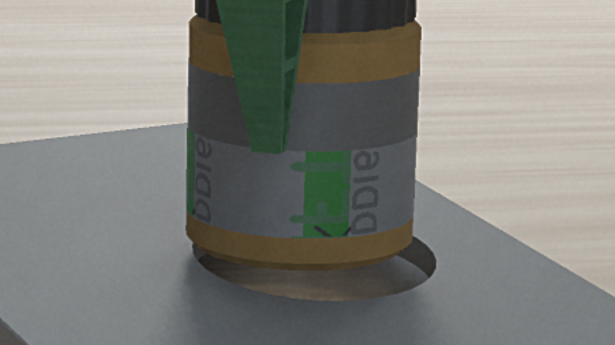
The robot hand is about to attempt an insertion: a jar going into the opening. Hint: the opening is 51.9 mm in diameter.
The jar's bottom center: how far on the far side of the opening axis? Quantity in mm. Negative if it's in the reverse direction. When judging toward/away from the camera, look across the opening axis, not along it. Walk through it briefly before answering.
Bottom at (298, 242), opening at (314, 253)
Gap along the axis ≈ 4.3 mm
Pushed straight in, it lands at (297, 261)
Its miss has a component of 9.3 px nearer to the camera
Scale that way ≈ 1.73 px/mm
Offset = 9.3 / 1.73 = 5.4 mm
Answer: -5.4
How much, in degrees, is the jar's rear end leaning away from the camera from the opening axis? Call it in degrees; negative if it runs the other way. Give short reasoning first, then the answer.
Bottom at (298, 242)
30 mm back along its center line: (302, 101)
If it were straight, that would be at (308, 105)
The difference has a component of 4.5 px further from the camera
At about 1.47 px/mm, that's 4.5 / 1.47 = 3.1 mm
Its rear end leans asin(3.1 / 30) = 6° that way, so its bottom points nearer to the camera
Answer: +6
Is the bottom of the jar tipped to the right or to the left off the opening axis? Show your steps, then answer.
Bottom at (298, 242)
30 mm back along its center line: (302, 101)
If it were straight, that would be at (308, 105)
The difference has a component of 6.1 px to the left
At about 4.88 px/mm, that's 6.1 / 4.88 = 1.2 mm
Its rear end leans asin(1.2 / 30) = 2° that way, so its bottom points to the right
Answer: Right
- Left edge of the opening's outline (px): (192, 244)
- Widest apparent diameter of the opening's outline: 244 px
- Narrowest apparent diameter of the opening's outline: 89 px
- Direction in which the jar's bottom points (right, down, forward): [-0.02, 0.97, 0.26]
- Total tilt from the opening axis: 6°
